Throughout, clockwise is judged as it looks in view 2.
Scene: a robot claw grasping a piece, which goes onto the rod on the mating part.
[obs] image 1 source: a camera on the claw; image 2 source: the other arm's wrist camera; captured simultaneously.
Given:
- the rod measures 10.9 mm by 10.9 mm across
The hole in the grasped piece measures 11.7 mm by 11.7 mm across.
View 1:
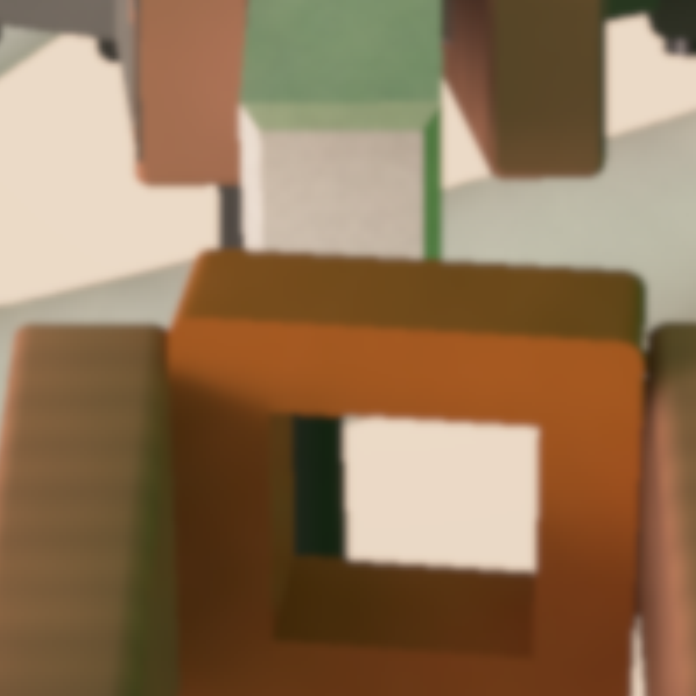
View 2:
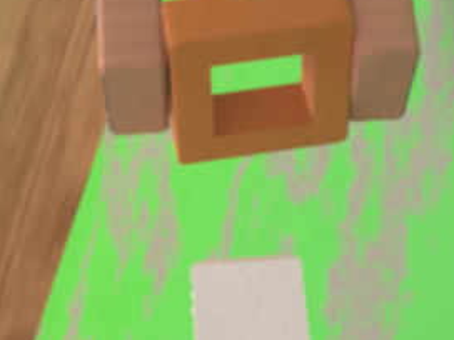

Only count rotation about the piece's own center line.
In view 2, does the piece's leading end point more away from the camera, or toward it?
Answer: toward
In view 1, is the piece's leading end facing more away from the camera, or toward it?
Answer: away
